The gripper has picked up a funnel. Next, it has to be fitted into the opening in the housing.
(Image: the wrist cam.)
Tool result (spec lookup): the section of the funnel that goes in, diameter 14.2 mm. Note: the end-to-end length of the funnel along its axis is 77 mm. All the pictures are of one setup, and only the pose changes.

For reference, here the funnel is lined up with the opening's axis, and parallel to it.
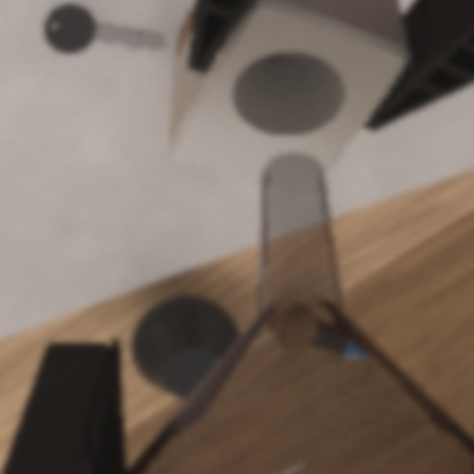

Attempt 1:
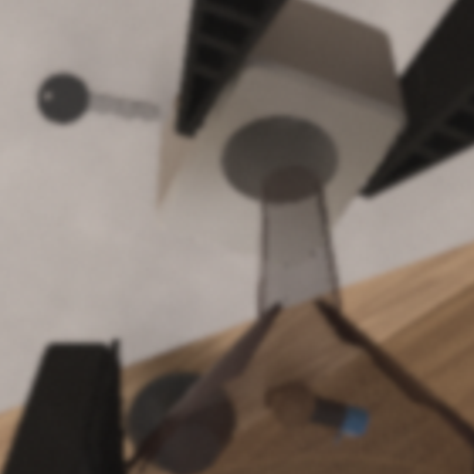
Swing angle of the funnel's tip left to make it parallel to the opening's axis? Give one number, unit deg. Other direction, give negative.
0.0
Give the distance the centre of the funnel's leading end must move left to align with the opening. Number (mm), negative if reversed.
+2
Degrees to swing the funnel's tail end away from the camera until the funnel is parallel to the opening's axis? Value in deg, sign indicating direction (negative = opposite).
0.0
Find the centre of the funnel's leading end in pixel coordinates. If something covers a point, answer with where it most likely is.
(292, 188)

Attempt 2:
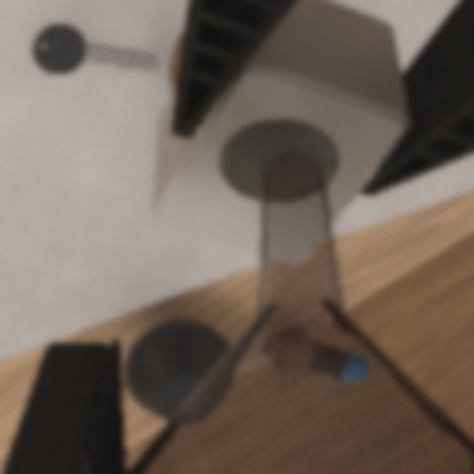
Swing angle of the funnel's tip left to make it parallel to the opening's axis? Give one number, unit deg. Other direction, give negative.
0.0
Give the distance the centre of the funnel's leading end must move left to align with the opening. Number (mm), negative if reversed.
+2
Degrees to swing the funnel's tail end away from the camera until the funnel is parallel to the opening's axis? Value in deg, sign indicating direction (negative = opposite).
-0.1
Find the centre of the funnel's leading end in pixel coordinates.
(293, 173)

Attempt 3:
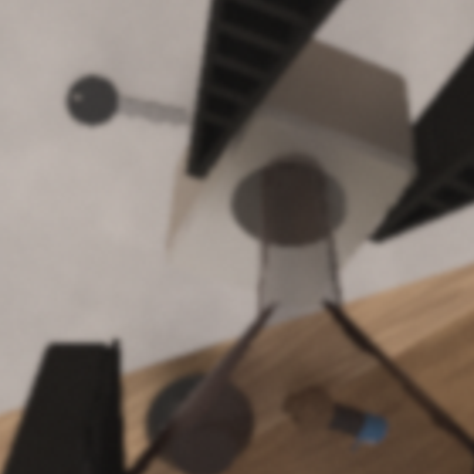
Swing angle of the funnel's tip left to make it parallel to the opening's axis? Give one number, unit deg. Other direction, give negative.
-2.7
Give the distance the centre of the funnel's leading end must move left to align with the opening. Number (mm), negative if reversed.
+1
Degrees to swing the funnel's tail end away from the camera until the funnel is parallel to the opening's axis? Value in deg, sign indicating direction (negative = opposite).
-3.2
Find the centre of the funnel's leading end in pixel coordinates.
(293, 175)

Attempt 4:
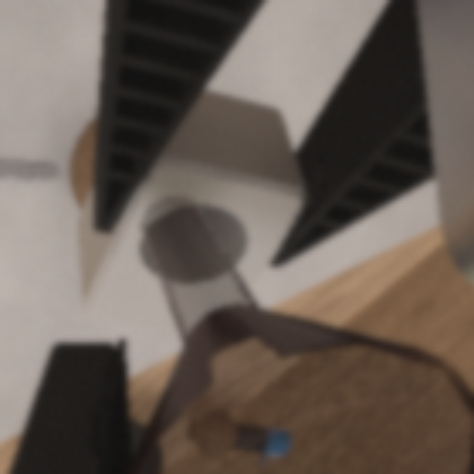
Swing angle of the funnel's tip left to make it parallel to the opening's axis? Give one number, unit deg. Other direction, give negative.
-10.7
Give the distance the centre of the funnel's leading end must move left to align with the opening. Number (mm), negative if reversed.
-4
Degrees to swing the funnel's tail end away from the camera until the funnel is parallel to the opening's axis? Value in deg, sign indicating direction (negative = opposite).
+5.1
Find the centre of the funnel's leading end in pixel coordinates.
(170, 221)

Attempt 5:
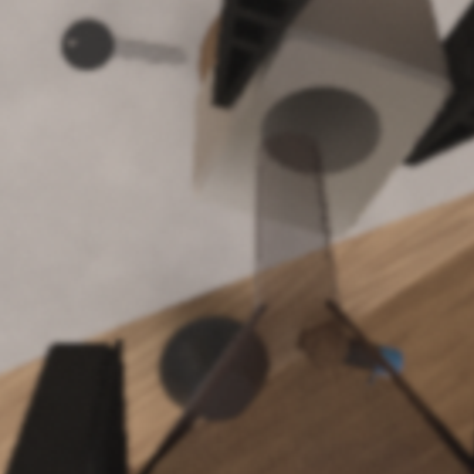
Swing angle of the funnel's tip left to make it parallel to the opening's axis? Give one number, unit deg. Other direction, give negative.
-0.3
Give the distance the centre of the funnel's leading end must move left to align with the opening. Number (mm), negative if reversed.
-6
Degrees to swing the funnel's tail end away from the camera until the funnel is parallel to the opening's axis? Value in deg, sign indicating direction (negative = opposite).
-7.0
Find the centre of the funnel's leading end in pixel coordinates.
(287, 153)

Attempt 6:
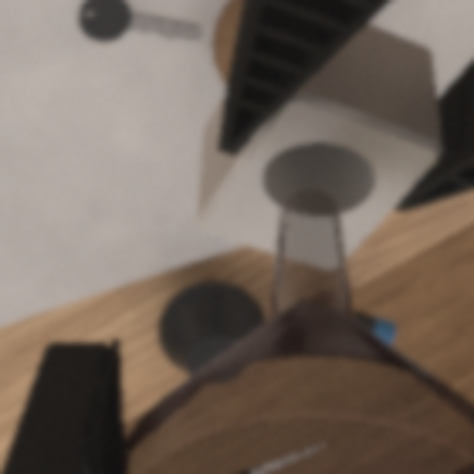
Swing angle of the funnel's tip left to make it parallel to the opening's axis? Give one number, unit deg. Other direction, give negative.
-0.7
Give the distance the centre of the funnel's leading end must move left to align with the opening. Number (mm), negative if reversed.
-2
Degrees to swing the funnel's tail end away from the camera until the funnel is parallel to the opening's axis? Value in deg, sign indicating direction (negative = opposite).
+14.9
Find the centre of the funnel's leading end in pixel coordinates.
(309, 214)

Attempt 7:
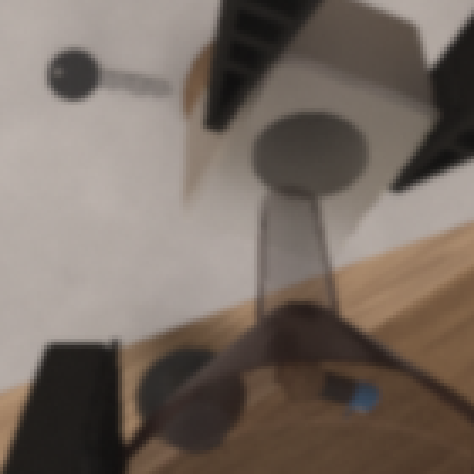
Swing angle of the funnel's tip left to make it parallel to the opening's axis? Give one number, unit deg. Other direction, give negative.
-1.0
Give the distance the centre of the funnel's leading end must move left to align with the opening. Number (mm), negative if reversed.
-4
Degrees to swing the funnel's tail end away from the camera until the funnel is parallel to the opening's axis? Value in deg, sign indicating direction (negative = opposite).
+7.9
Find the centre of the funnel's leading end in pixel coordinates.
(289, 210)
